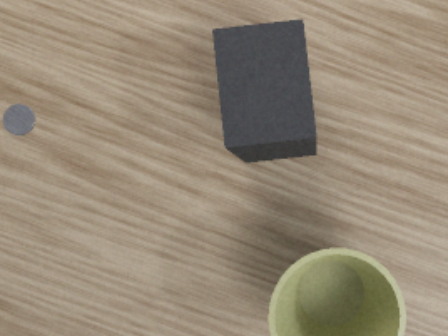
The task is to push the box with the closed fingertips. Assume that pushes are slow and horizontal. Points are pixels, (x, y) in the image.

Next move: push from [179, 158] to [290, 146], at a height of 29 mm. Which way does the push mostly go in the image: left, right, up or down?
right

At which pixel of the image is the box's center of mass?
[270, 100]

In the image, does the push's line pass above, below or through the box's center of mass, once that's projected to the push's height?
Below it

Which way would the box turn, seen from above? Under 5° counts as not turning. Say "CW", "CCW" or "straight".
CCW
